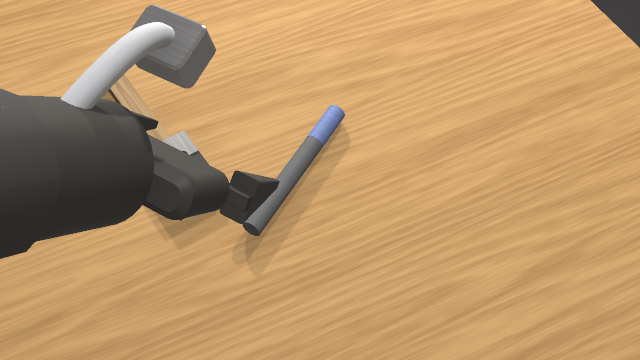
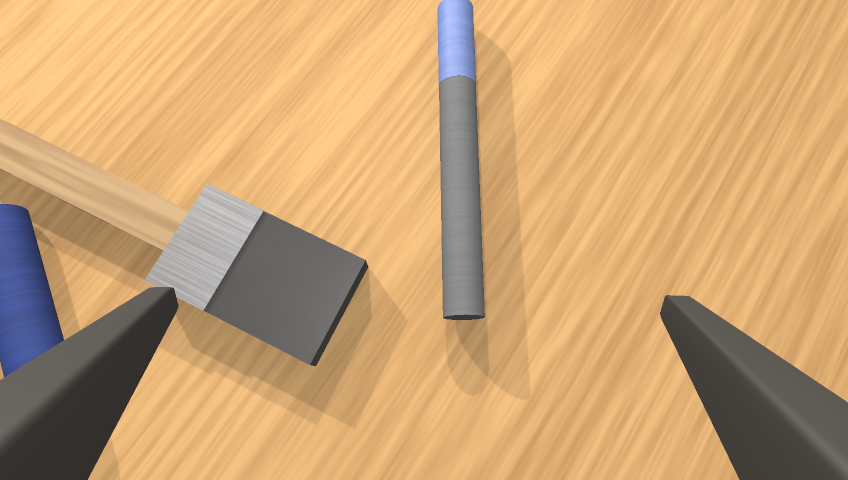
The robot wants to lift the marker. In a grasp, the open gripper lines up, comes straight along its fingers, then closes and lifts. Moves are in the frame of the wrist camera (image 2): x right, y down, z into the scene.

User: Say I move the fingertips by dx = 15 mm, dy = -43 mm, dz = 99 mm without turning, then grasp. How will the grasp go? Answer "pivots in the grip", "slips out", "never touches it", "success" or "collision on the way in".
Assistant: never touches it
